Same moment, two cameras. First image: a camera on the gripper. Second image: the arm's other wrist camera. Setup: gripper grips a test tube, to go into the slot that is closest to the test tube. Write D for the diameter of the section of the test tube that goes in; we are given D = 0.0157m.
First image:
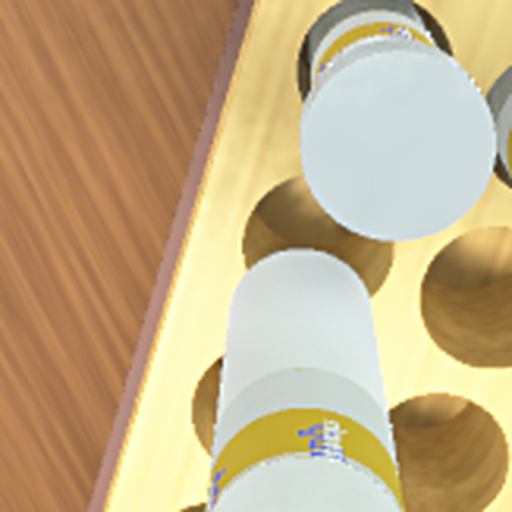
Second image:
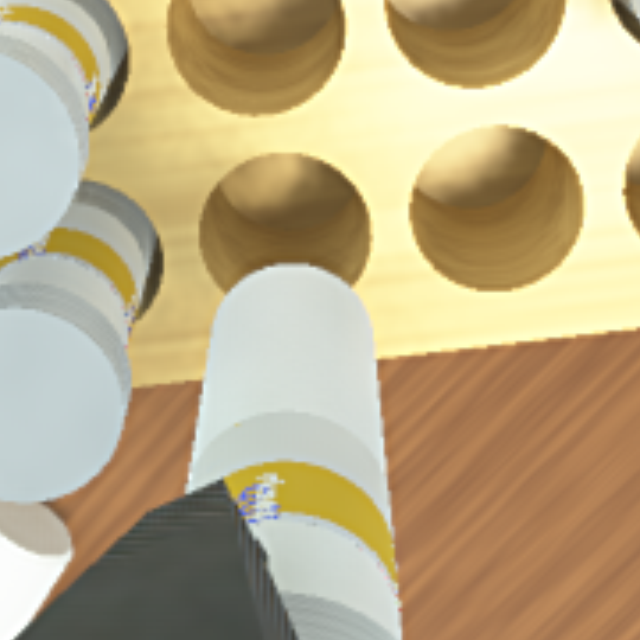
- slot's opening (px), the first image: x=318, y=247
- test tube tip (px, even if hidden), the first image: x=300, y=314
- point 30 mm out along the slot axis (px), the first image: x=323, y=330
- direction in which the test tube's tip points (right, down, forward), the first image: [0.01, -0.27, 0.96]
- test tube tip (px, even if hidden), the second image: x=292, y=337
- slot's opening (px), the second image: x=285, y=235
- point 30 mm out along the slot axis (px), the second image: x=280, y=334
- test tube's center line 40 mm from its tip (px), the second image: x=286, y=532
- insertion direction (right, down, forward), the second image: [0.03, -0.30, 0.95]
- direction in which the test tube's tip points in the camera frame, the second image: [0.03, -0.30, 0.95]
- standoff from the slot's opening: 25 mm
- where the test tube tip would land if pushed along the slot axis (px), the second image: x=294, y=254
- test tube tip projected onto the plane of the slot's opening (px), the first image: x=299, y=247

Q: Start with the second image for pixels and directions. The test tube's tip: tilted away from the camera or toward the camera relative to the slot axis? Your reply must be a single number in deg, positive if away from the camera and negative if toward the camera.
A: 0.0

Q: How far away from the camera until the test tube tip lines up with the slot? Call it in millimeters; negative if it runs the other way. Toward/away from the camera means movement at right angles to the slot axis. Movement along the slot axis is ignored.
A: -2

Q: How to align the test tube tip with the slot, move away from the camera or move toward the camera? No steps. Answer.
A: toward

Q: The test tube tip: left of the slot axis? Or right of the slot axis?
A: right

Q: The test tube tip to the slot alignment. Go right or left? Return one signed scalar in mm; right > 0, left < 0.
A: -1
